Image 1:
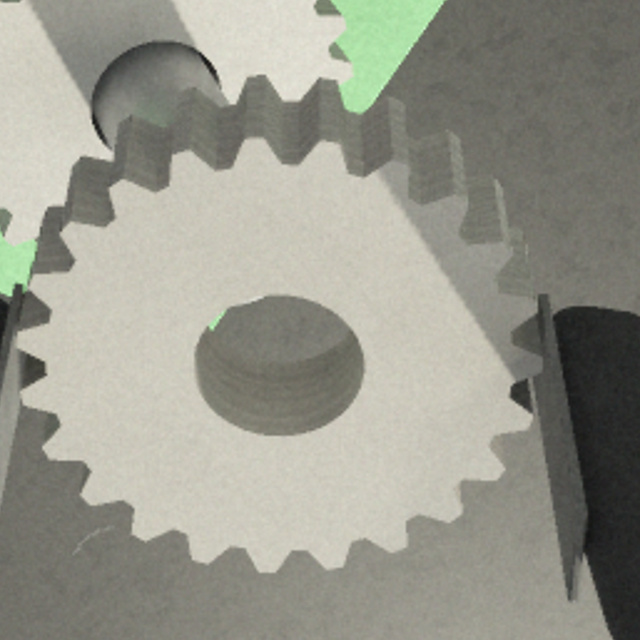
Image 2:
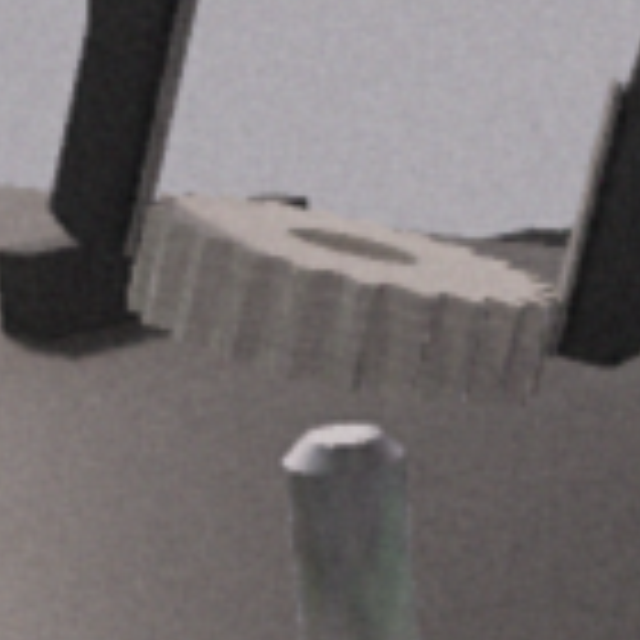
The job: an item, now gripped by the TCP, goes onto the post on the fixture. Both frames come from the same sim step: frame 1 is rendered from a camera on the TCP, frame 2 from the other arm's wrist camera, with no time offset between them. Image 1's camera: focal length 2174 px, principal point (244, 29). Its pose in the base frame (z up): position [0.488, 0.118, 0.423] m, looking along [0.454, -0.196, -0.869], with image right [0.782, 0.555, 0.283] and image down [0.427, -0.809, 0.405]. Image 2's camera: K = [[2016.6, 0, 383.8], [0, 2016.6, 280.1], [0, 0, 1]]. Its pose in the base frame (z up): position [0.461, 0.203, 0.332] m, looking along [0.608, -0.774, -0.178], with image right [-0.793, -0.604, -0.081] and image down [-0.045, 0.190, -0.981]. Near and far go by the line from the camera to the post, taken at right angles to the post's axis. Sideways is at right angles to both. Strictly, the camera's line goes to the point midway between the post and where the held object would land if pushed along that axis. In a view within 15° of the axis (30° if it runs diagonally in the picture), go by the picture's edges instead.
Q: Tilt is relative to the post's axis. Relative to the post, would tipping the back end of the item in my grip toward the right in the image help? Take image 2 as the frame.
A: No

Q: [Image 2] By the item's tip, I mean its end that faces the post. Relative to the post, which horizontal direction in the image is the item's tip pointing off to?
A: Left

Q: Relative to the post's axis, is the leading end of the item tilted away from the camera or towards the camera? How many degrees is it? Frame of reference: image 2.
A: 0°

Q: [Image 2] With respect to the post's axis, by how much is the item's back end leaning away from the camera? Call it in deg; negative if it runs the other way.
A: 0

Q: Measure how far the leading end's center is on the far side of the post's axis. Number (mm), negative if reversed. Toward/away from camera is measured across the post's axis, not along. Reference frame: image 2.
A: -1.9
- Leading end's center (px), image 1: (280, 295)
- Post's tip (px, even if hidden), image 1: (246, 259)
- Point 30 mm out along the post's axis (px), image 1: (380, 494)
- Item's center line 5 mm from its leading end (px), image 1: (279, 335)
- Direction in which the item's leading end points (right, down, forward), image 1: [0.02, -0.45, 0.89]
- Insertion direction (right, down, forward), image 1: [-0.28, -0.41, 0.87]
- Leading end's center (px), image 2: (332, 343)
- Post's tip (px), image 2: (341, 434)
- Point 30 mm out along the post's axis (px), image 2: (311, 91)
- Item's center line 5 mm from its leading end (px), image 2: (345, 287)
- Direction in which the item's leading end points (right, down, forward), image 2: [-0.23, 0.96, 0.16]
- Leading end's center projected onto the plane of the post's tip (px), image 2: (340, 440)
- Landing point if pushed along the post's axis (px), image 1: (246, 237)
